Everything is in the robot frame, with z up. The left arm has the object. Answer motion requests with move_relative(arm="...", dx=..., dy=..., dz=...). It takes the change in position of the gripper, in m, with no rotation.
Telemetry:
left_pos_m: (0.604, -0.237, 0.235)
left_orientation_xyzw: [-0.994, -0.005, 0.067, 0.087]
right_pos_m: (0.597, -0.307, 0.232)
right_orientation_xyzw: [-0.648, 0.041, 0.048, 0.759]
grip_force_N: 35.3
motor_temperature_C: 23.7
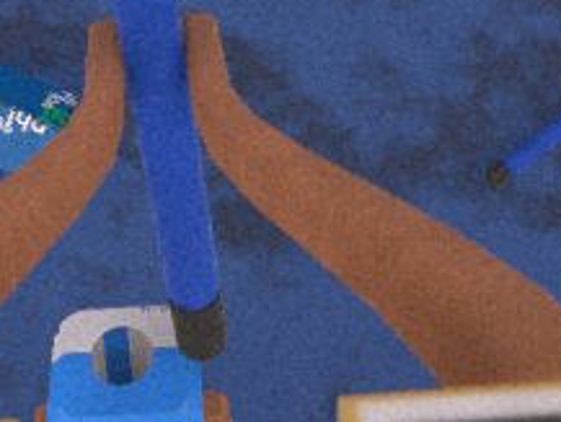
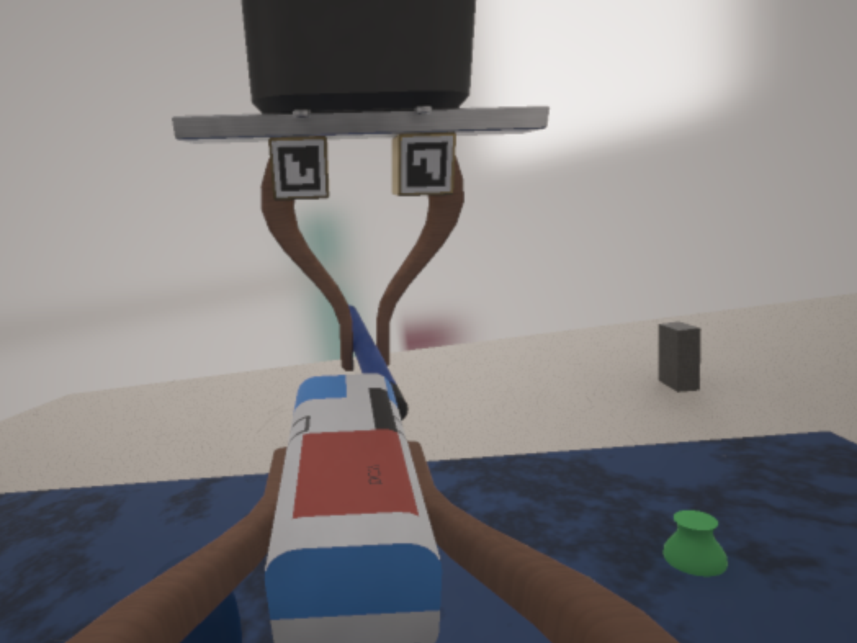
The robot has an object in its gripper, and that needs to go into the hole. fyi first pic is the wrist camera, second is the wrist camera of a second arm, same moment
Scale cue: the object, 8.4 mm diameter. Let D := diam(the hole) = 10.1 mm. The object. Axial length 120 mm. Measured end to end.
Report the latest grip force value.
35.3 N

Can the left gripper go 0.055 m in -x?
move_relative(arm="left", dx=-0.055, dy=0.000, dz=0.000)
